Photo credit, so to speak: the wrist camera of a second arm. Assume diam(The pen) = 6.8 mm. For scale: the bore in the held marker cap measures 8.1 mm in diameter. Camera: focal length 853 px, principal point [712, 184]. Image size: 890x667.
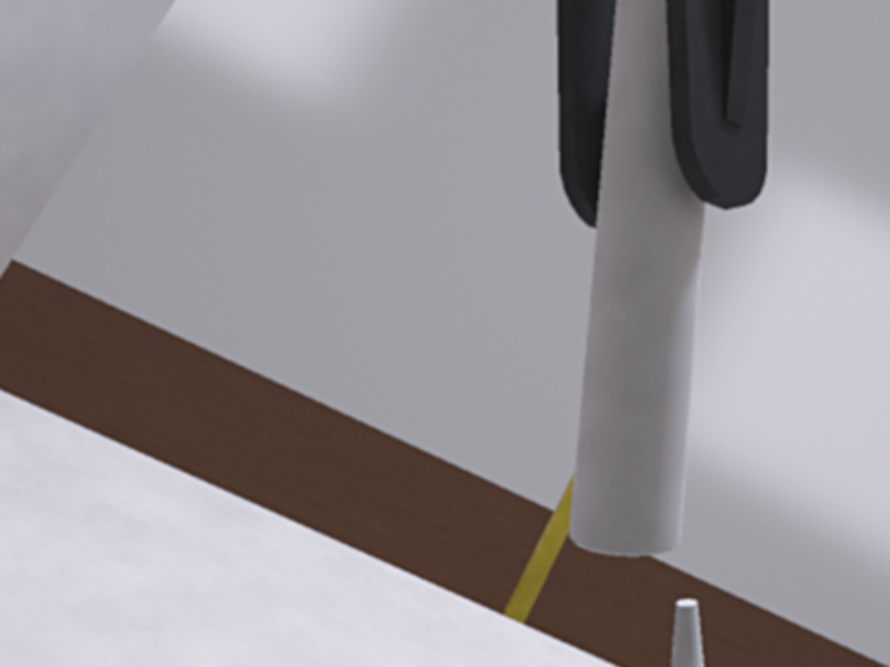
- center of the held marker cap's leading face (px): [625, 539]
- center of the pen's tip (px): [686, 602]
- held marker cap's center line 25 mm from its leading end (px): [646, 280]
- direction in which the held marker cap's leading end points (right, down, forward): [-0.07, 0.99, -0.12]
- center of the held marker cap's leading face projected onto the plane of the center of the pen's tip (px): [624, 613]

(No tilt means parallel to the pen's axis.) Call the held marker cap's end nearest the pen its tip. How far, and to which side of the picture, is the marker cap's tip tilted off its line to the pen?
5° to the left

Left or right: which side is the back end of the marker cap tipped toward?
Right

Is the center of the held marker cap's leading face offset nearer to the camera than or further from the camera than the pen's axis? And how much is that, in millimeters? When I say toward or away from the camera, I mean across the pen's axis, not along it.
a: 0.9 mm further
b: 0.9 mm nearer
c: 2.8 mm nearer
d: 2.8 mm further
c

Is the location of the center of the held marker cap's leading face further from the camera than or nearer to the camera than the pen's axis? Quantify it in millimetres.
nearer, 2.8 mm

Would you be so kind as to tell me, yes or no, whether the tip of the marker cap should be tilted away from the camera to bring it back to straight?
No

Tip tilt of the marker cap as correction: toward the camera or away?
As correction, the tip should be tilted 4° toward the camera.
